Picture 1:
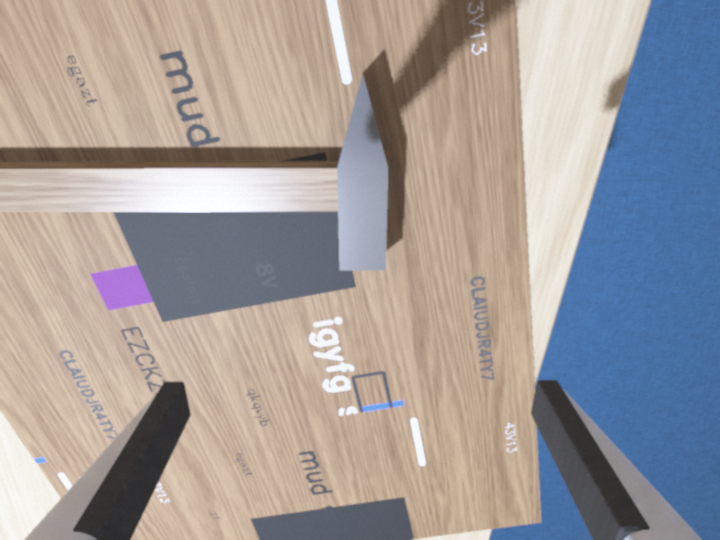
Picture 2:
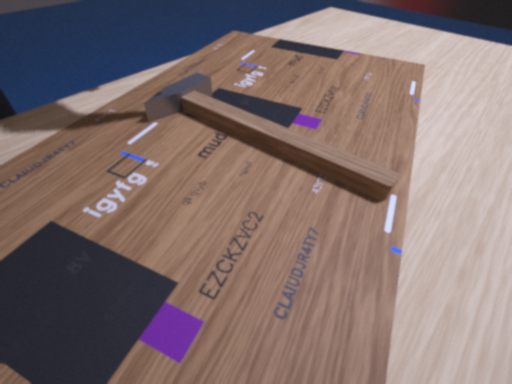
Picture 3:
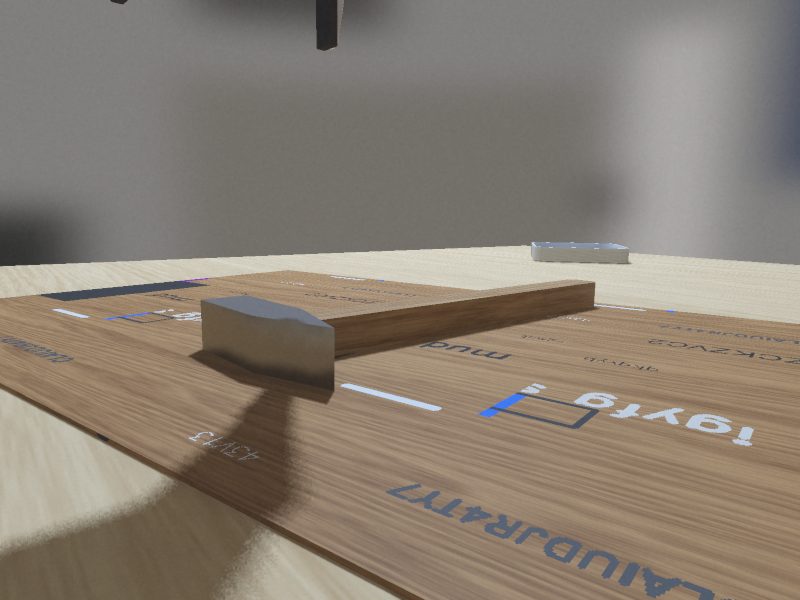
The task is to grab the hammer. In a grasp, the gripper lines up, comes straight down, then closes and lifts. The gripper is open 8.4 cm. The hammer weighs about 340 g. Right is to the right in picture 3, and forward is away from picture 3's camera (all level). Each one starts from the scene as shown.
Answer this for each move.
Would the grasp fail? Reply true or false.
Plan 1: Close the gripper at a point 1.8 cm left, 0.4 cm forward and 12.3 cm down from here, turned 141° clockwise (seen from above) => true
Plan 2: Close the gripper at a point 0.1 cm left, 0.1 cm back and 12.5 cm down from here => false
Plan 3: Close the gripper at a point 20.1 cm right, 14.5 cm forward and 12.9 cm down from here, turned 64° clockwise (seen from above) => true
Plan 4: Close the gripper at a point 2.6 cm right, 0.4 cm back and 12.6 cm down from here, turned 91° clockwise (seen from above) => false
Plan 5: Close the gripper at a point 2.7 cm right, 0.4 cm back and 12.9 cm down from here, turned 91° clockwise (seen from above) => false
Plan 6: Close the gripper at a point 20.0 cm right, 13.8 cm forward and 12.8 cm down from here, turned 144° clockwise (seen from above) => true
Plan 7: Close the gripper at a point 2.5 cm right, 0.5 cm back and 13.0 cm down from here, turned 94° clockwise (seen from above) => false
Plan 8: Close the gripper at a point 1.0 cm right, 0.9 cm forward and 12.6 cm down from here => false
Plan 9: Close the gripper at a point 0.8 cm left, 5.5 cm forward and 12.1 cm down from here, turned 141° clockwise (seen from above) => true
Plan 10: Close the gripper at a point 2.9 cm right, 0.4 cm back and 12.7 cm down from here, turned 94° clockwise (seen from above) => false
